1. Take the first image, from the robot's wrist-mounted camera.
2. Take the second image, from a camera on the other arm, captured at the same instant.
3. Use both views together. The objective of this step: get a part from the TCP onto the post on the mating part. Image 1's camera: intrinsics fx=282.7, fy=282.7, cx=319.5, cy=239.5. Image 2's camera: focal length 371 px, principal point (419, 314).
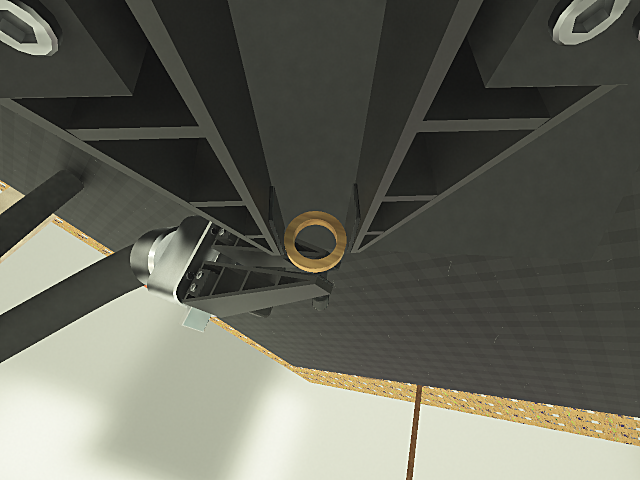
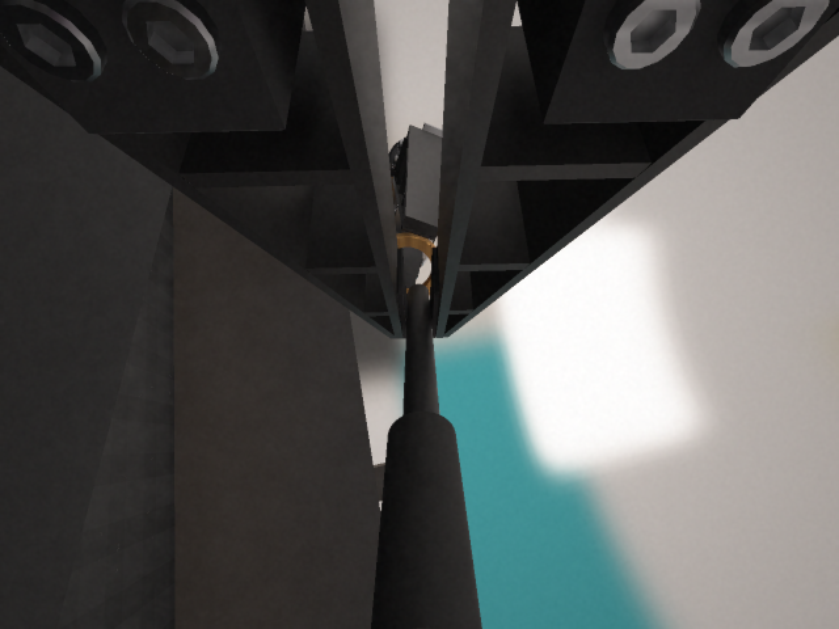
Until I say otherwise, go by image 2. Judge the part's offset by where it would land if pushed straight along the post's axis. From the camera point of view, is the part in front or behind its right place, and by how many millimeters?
In front, 4 mm

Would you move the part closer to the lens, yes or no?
No

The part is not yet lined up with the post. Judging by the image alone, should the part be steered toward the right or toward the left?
Toward the right

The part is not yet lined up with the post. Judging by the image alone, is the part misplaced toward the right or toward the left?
Toward the left
